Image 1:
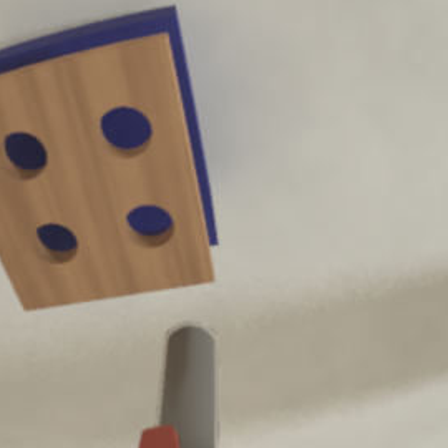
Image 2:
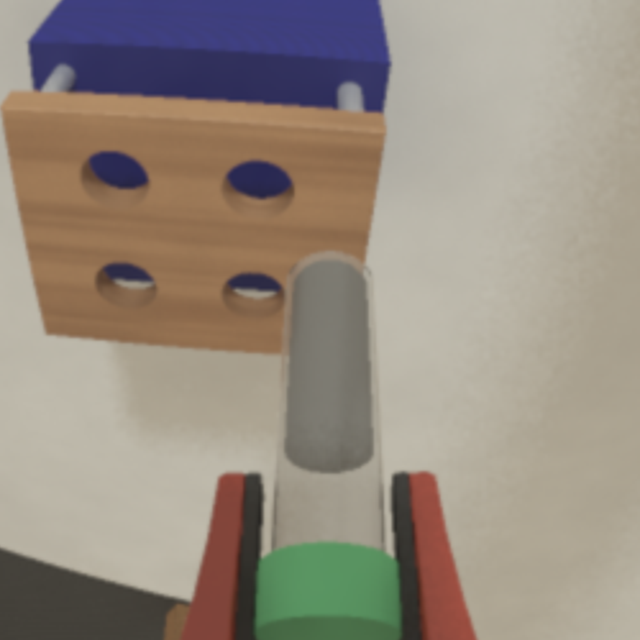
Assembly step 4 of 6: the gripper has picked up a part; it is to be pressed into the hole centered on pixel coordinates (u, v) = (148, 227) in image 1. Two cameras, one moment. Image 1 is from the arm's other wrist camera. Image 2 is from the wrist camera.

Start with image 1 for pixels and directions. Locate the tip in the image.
(191, 339)
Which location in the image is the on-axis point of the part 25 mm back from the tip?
(187, 425)
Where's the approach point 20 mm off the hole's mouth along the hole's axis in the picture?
(145, 268)
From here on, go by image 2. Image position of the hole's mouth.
(257, 190)
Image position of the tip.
(330, 279)
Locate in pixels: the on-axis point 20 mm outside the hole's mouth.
(250, 259)
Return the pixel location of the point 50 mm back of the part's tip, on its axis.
(328, 602)
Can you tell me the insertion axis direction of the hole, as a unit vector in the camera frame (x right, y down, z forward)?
[-0.01, -0.60, 0.80]
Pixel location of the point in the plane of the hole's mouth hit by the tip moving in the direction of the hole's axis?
(328, 157)
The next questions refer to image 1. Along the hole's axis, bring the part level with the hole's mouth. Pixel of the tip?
(188, 259)
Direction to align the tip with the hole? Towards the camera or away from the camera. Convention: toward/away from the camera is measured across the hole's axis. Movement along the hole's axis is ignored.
Towards
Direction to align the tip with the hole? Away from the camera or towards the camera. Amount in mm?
Towards, 10.6 mm
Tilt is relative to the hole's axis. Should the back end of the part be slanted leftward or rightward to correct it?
It should be slanted rightward.
